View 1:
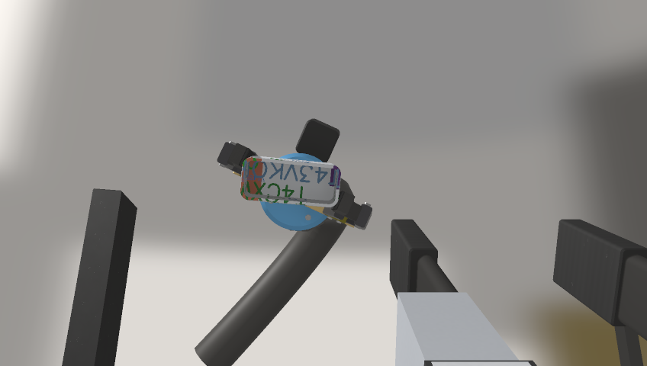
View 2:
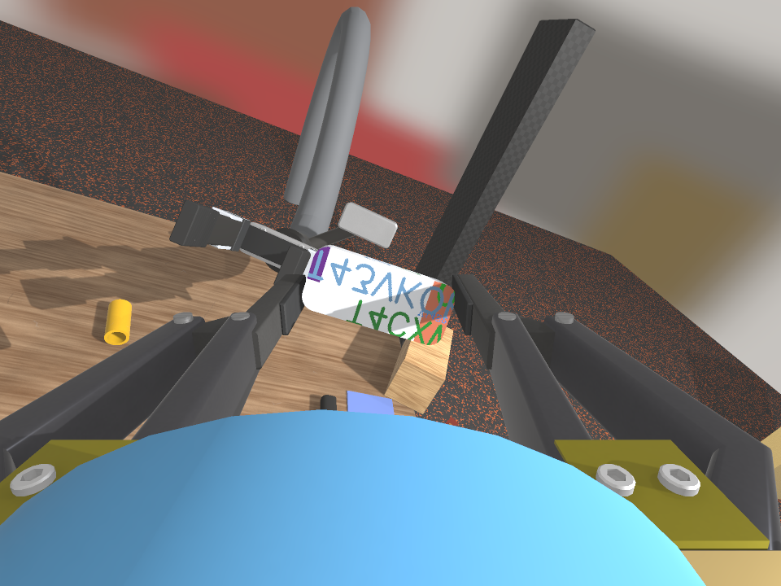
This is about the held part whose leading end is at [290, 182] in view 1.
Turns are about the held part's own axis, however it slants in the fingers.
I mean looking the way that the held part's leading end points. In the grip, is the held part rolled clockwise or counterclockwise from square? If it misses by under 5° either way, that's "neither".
Clockwise
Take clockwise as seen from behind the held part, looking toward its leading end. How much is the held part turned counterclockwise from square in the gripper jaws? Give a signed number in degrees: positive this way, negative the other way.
-19
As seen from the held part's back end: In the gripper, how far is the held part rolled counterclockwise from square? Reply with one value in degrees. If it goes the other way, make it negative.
-19
